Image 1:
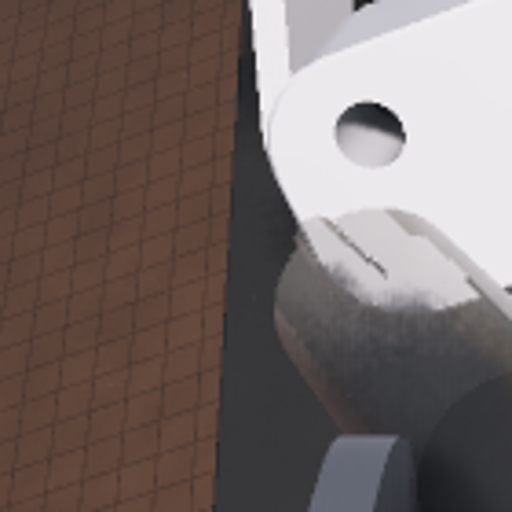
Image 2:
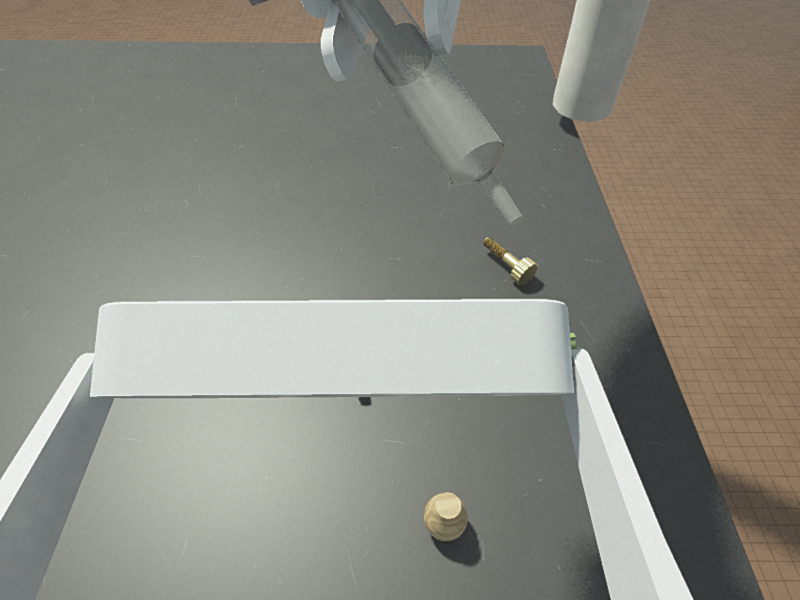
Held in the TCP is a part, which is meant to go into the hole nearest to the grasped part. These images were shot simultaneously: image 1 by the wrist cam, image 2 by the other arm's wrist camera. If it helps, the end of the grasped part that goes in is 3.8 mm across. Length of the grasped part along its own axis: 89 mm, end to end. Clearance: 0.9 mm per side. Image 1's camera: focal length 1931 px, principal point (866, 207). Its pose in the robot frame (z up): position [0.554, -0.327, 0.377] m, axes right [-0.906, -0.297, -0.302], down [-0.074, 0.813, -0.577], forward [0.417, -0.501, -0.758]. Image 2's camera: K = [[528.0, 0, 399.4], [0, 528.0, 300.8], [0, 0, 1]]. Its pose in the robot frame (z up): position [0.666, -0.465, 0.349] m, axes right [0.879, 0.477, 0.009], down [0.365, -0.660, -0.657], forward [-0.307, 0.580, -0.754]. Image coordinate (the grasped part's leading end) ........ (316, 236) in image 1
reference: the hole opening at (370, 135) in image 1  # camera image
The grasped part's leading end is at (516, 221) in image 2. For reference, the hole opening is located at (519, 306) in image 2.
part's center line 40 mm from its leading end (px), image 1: (498, 444)
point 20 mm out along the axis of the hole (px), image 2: (513, 205)
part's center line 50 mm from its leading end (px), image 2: (396, 45)
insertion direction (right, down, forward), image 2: [0.01, 0.98, -0.20]
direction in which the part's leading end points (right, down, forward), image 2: [0.47, 0.83, -0.29]
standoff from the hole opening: 17.3 mm
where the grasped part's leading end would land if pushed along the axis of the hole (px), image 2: (521, 308)
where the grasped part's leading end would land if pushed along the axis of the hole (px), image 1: (370, 155)
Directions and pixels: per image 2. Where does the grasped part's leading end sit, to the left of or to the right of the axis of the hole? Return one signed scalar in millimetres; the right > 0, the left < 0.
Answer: 0.3
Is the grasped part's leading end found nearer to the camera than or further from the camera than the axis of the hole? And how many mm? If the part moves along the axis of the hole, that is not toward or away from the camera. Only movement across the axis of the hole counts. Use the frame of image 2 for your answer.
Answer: further, 1.7 mm
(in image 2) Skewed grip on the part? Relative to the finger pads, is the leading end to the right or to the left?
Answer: right
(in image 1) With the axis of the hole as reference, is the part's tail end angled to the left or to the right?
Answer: right
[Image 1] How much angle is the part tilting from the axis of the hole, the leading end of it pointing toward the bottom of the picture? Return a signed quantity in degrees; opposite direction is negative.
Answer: 3
